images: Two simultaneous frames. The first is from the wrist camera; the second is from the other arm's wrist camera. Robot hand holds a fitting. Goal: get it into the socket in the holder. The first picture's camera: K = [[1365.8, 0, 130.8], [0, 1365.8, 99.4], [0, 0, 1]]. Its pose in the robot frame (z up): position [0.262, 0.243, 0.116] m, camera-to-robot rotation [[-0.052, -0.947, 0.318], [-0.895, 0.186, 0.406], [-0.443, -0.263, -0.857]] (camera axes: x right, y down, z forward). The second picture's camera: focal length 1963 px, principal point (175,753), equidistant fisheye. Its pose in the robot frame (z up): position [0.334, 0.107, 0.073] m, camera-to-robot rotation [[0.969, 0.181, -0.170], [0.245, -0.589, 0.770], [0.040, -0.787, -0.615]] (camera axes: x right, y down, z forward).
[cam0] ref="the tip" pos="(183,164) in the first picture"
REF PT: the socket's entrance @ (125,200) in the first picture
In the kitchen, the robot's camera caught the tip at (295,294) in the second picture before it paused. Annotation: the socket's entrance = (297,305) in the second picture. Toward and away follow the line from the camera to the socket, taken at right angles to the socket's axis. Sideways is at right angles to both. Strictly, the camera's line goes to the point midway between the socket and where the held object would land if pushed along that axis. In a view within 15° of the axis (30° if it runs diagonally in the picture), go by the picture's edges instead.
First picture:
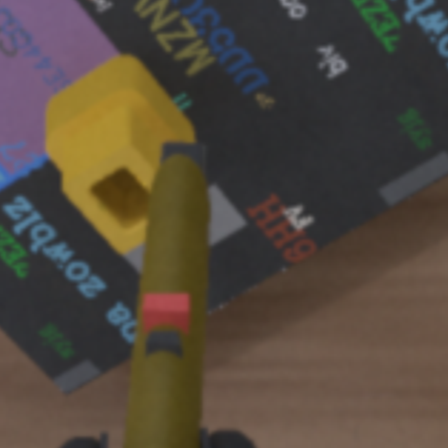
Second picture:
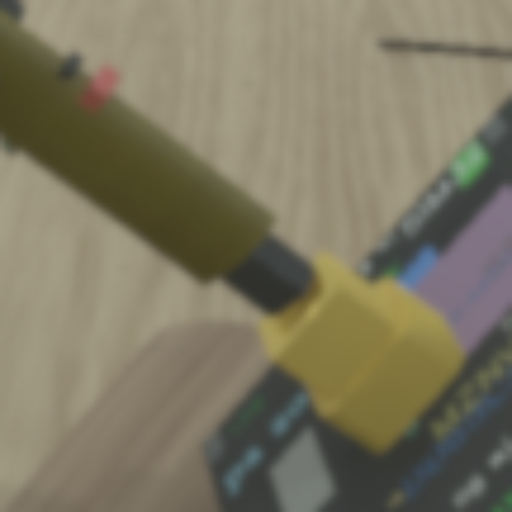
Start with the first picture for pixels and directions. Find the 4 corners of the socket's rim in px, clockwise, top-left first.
(87,190), (125,166), (163,210), (126,233)

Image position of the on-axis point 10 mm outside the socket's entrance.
(129,252)

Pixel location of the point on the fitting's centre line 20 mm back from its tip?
(173,288)

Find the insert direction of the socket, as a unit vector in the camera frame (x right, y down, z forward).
[-0.04, -0.50, 0.86]

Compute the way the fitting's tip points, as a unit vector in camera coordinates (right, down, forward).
[0.08, -0.56, 0.82]

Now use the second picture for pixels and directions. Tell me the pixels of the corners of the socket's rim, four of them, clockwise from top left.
(314,271), (323,290), (280,339), (273,319)

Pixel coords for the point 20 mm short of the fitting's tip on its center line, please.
(150,185)

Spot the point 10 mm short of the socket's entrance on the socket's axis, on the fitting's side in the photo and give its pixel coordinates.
(230,258)

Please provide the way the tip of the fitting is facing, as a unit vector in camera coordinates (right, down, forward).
[0.78, 0.51, 0.36]

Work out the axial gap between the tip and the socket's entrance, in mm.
5.4

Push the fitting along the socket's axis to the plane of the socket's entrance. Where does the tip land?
(332,320)

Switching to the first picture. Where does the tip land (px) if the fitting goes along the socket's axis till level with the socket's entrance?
(179,137)

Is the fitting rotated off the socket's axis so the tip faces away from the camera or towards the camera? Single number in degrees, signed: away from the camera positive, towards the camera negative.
-4

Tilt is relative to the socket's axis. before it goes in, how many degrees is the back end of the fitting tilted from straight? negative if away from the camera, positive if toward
-4°

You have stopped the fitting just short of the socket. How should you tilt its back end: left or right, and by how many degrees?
Right, 7°

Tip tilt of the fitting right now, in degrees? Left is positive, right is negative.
-7°

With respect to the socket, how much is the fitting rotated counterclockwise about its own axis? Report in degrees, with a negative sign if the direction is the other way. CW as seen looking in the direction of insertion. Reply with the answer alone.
-34

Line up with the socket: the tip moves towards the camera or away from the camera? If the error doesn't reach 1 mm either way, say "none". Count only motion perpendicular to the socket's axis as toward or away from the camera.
away

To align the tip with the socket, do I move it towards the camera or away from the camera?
away

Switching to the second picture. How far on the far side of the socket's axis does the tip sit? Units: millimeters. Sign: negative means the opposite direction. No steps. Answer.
-10.2

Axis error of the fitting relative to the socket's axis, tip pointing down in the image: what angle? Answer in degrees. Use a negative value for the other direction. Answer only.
2

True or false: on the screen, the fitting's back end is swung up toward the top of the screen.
True
